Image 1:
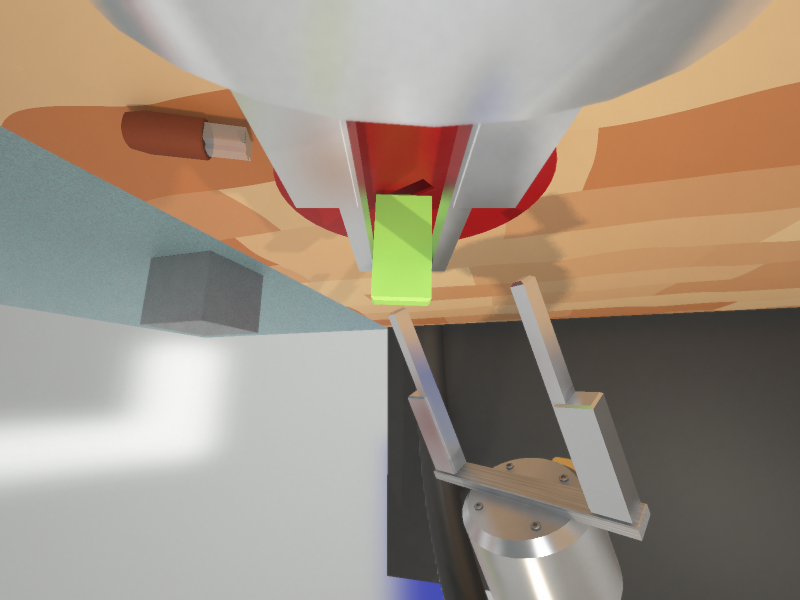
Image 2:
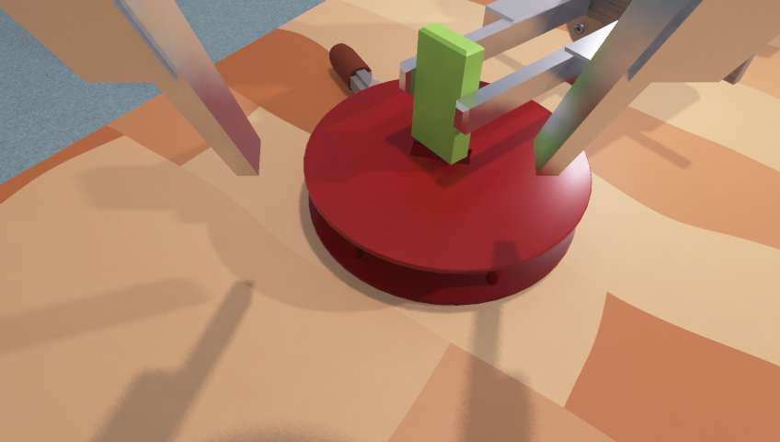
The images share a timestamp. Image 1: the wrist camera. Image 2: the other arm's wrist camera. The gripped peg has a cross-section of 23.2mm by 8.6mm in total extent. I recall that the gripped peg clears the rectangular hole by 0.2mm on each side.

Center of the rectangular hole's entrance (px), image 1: (405, 194)
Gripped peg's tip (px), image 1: (403, 198)
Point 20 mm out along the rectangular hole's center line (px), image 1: (406, 237)
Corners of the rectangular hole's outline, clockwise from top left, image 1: (378, 198), (422, 179), (435, 189), (391, 206)
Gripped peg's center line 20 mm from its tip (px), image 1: (402, 241)
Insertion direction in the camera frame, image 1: [0.00, -0.97, 0.23]
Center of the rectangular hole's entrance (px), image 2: (440, 151)
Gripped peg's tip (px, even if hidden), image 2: (438, 148)
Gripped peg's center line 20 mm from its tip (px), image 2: (443, 104)
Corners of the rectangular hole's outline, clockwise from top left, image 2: (413, 140), (471, 149), (468, 164), (409, 154)
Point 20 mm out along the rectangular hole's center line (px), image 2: (445, 110)
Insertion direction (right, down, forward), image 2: [-0.01, 0.66, 0.75]
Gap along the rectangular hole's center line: 1.8 mm
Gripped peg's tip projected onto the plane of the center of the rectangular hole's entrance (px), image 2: (437, 151)
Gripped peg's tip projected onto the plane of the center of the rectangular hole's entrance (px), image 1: (403, 194)

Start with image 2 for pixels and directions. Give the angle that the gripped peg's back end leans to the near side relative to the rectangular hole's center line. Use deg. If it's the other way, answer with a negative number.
-3

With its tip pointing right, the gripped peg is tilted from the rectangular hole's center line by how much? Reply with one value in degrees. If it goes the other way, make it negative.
0

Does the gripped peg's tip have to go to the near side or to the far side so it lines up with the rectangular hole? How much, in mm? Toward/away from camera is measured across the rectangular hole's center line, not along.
Near side, 0.1 mm

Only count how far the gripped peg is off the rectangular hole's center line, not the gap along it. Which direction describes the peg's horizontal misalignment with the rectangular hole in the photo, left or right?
Left

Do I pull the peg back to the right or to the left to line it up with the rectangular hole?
right

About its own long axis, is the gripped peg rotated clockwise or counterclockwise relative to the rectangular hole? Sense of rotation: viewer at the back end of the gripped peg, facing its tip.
Clockwise

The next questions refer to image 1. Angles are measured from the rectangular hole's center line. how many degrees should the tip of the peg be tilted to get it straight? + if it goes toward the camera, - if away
+2°

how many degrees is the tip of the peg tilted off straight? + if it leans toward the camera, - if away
-2°
